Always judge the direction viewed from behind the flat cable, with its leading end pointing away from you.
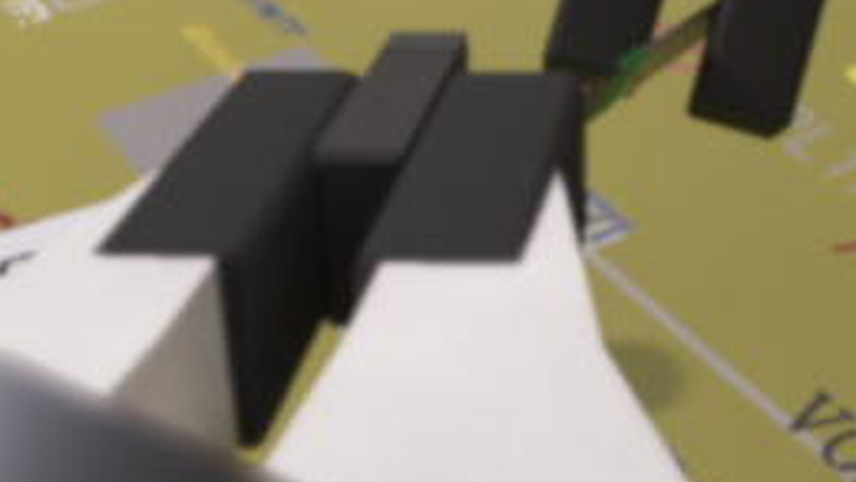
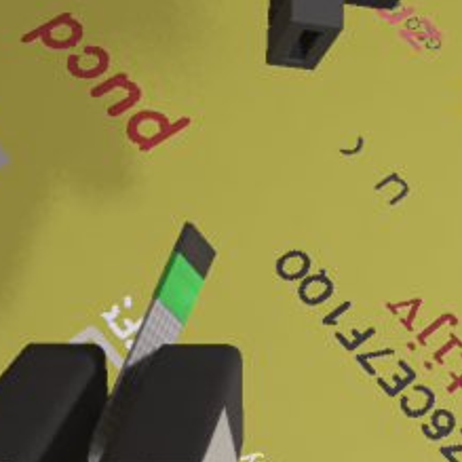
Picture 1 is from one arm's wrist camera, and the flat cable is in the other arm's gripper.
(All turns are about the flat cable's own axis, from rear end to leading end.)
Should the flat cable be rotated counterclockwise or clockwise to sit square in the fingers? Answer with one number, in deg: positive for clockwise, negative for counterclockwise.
16

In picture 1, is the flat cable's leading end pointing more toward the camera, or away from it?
toward

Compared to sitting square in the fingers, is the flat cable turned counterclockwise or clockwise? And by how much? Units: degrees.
16° counterclockwise
